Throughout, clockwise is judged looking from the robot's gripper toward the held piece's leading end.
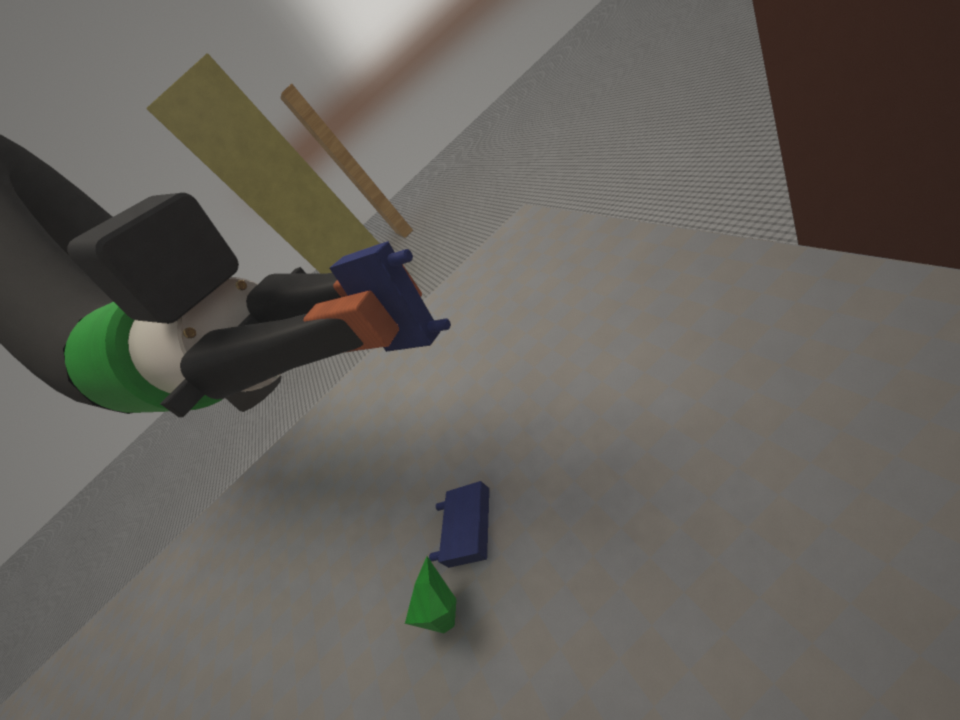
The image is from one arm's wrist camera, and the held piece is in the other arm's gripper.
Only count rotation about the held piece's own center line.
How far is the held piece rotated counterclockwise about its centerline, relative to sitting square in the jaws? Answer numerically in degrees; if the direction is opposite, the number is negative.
+6
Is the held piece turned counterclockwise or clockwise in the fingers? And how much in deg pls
counterclockwise, 6°
